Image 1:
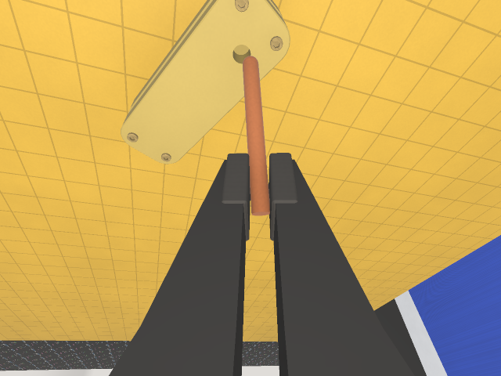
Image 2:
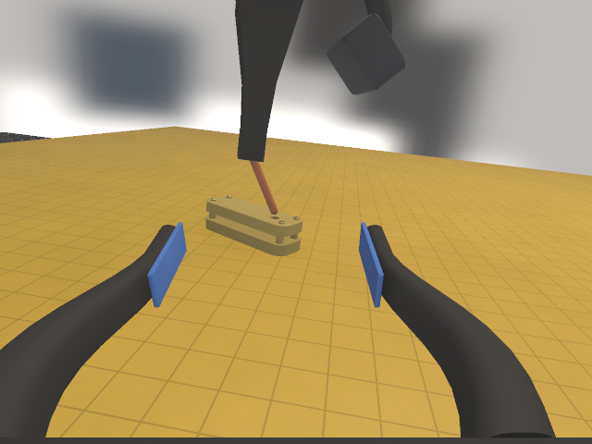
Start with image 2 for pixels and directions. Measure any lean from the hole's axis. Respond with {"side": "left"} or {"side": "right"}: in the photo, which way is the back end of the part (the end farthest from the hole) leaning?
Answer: {"side": "left"}
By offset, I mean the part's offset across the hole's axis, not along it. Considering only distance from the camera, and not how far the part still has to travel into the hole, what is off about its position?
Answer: It is too close to the camera
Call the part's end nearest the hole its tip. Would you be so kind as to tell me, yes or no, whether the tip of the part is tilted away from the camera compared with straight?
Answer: Yes
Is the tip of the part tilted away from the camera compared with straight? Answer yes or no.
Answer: yes
